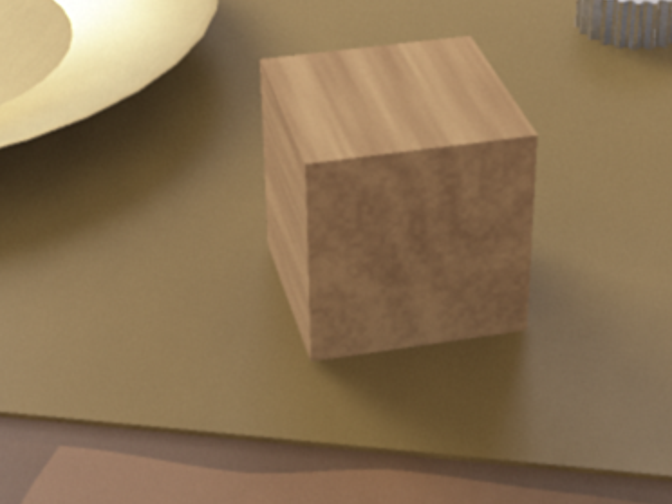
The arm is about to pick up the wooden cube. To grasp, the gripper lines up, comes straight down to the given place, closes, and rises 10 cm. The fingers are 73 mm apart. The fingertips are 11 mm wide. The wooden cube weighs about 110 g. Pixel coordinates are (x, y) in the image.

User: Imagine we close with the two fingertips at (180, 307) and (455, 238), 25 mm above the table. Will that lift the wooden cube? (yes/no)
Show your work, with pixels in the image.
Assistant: Way in: a finger hits the wooden cube at (450, 120).
Answer: no
